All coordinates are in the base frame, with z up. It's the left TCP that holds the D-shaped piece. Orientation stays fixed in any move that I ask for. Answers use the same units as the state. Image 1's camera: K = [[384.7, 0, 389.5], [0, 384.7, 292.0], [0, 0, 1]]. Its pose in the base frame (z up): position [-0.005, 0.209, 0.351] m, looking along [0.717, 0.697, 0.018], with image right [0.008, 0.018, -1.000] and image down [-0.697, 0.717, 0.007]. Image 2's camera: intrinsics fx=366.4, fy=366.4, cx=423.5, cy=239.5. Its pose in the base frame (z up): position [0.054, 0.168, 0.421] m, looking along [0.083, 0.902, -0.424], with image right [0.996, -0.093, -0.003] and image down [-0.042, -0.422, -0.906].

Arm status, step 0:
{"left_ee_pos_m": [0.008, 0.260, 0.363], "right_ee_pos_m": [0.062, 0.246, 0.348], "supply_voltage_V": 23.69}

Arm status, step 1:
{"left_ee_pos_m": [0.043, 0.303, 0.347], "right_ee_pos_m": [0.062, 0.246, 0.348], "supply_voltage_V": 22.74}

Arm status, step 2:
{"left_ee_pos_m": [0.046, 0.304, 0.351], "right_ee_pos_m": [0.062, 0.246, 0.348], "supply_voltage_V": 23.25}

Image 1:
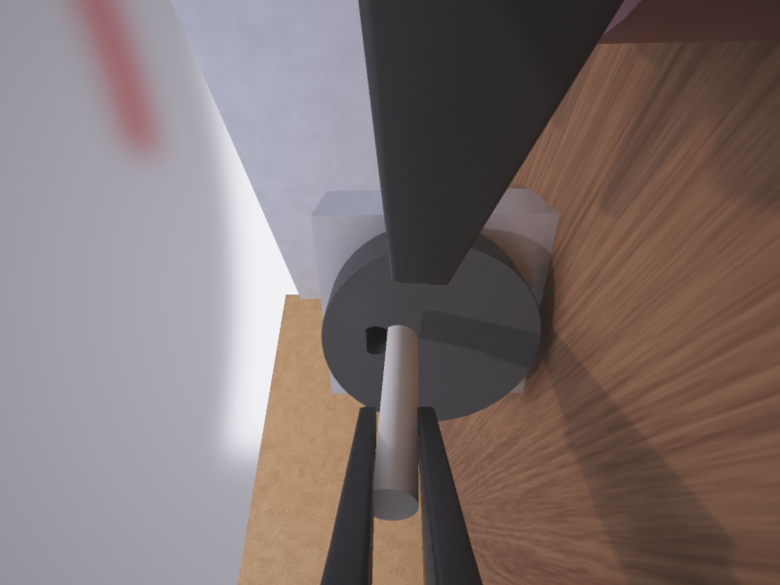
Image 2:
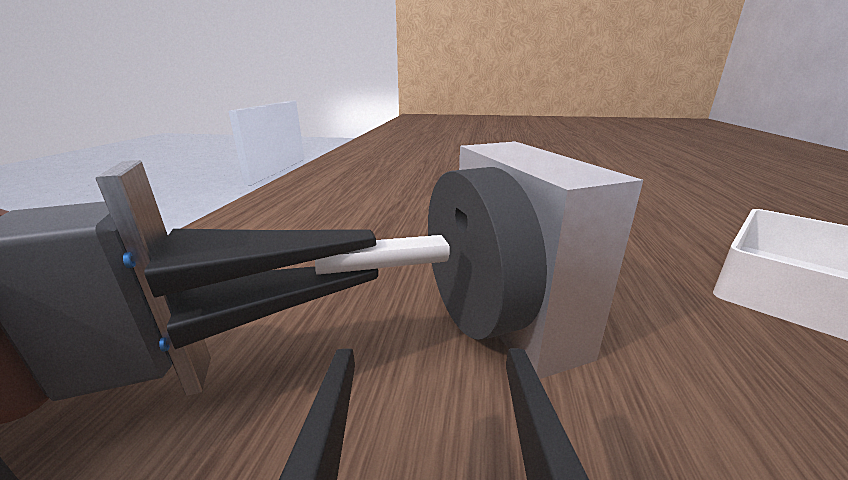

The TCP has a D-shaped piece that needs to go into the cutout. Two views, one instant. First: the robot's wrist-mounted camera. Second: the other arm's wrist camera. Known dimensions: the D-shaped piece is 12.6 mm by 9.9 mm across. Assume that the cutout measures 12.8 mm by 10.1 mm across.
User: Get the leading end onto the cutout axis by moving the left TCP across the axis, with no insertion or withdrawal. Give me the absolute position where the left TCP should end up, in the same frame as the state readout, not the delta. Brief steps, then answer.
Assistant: Now at [0.046, 0.304, 0.351]
Move by [-0.002, 0.009, 0.008]
x: 0.046 - 0.002 = 0.044
y: 0.304 + 0.009 = 0.313
z: 0.351 + 0.008 = 0.359
Answer: [0.044, 0.313, 0.359]
